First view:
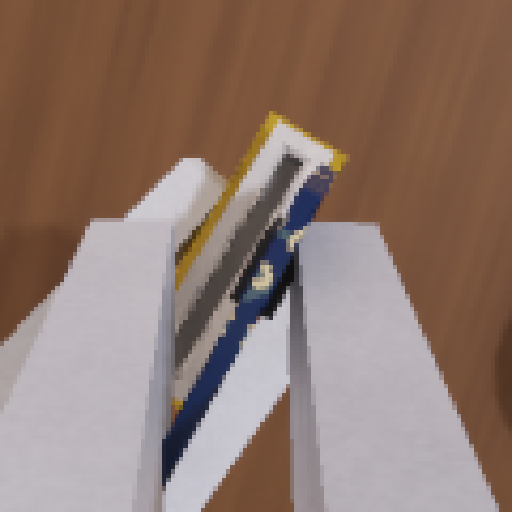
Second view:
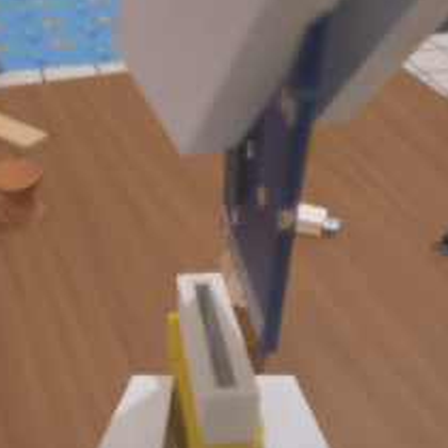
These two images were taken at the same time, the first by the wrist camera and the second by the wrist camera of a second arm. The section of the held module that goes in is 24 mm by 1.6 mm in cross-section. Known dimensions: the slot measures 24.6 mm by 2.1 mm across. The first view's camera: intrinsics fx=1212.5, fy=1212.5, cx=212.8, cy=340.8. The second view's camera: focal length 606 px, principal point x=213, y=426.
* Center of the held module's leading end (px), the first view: x=267, y=281
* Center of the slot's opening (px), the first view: x=231, y=262
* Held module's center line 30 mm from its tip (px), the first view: x=235, y=335
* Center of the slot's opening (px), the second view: x=213, y=326
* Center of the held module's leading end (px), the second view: x=246, y=285
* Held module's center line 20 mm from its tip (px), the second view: x=261, y=117
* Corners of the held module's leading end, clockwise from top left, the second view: x=221, y=229, x=233, y=228, x=276, y=353, x=261, y=355
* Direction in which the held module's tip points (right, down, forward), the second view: [-0.03, 0.62, 0.78]
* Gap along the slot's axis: 6 mm
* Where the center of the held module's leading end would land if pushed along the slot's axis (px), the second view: x=243, y=324
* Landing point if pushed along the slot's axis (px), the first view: x=265, y=282
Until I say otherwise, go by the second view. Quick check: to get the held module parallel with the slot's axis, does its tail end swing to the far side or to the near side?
Far side
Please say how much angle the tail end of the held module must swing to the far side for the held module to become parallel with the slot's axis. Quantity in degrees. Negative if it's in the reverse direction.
10
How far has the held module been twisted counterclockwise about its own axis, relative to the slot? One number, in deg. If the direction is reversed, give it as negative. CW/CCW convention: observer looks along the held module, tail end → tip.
2
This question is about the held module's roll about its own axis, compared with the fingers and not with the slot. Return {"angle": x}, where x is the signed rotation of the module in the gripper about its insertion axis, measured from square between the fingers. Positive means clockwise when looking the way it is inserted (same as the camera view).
{"angle": 27}
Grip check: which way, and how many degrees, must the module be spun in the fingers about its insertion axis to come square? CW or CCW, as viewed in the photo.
CCW 27°
